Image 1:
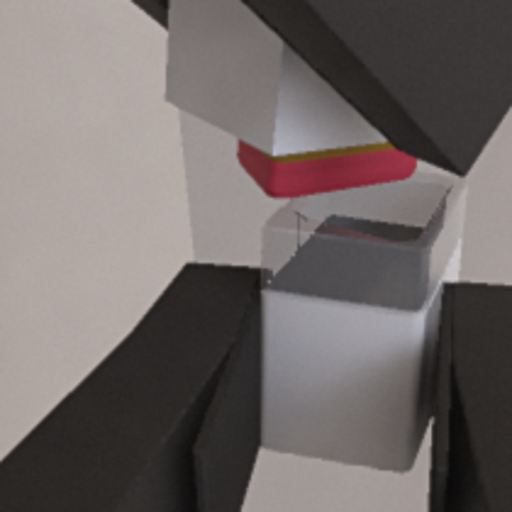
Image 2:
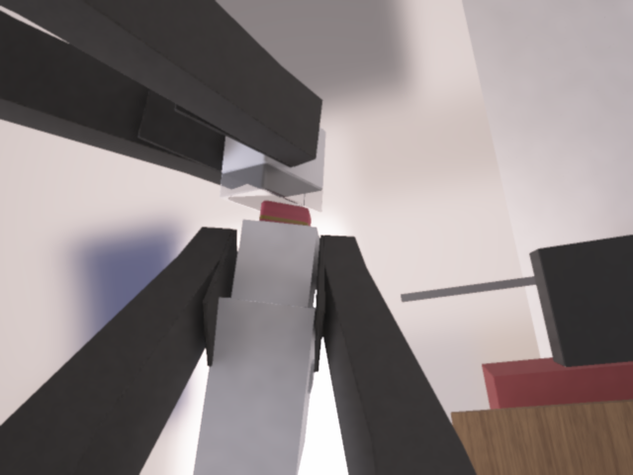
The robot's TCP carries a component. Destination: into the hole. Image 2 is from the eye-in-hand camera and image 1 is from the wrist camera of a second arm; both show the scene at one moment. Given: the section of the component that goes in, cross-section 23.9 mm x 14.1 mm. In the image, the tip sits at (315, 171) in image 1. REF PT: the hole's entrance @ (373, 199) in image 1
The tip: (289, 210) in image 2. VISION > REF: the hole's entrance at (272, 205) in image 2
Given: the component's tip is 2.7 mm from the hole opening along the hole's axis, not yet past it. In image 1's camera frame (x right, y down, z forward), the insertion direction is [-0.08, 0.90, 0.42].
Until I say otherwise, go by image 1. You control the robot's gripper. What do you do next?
Swing the component's rear end 4° left, pivoting on its tip. Twist it 34° counterclockwise, as seen from its rear end. Shift the component 7.5 mm right and 1.5 mm toward the camera. Then slide it straight in.
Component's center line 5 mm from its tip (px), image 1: (319, 133)
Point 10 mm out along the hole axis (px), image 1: (378, 121)
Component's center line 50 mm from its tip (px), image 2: (268, 372)
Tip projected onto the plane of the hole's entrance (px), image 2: (289, 202)
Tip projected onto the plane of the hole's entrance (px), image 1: (314, 192)
